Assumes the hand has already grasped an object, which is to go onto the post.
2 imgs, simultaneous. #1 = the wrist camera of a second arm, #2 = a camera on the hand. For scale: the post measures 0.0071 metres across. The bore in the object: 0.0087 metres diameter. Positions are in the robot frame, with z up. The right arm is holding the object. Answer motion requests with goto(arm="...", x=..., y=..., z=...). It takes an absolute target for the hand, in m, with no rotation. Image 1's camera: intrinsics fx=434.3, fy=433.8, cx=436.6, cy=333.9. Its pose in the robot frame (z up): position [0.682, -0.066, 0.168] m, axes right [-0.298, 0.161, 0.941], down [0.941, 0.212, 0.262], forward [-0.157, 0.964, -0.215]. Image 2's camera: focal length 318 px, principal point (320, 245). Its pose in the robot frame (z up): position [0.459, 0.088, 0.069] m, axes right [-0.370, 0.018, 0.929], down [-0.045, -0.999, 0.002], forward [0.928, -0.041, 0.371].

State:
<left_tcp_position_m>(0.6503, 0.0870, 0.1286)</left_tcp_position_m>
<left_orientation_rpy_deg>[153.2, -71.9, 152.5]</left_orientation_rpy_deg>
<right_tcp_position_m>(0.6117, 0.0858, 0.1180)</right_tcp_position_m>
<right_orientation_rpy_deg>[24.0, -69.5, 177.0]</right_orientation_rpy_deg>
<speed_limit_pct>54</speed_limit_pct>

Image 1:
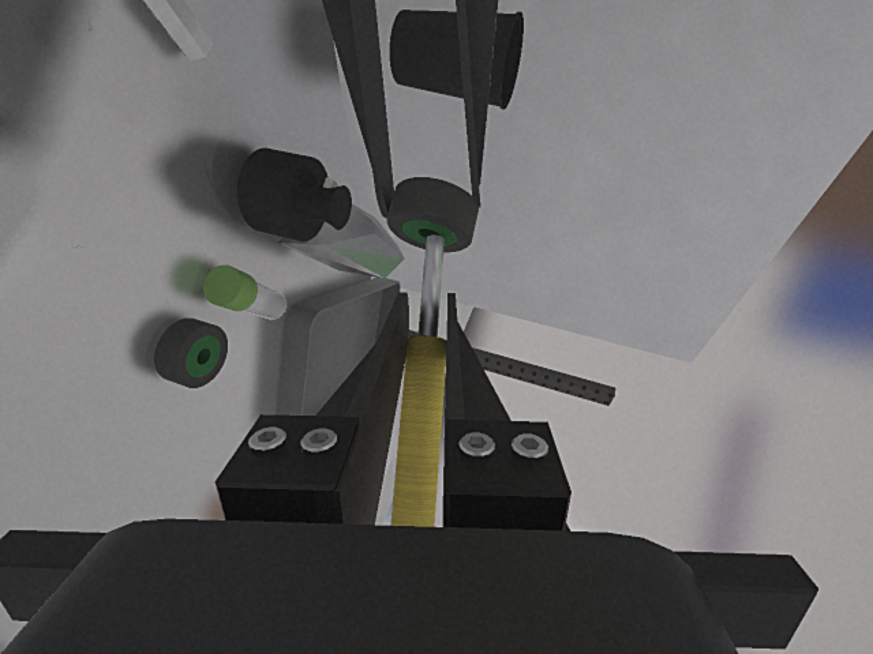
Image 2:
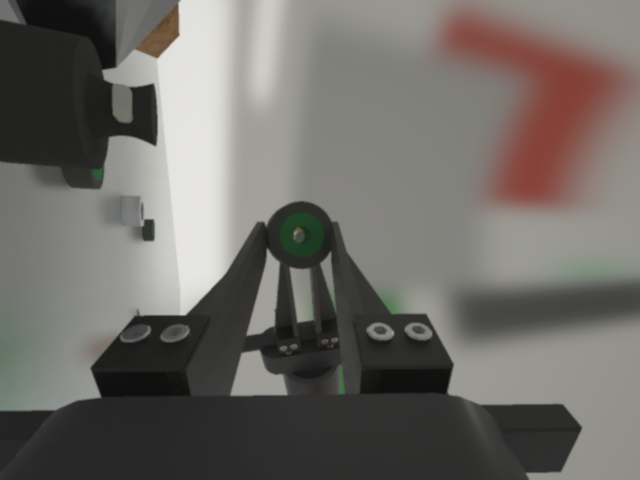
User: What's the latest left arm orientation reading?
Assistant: [153.2, -71.9, 152.5]
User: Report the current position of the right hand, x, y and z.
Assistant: (0.6117, 0.0858, 0.1180)
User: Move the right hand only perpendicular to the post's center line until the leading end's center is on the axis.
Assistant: goto(arm="right", x=0.6110, y=0.0847, z=0.1209)
